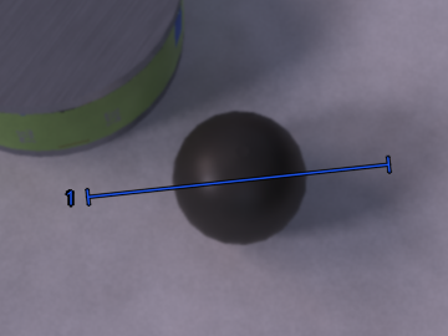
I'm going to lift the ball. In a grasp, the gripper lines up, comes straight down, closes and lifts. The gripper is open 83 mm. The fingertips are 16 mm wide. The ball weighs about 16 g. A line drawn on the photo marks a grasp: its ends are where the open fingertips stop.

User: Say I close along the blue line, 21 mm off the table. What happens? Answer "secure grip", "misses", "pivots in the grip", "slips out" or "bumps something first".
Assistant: secure grip
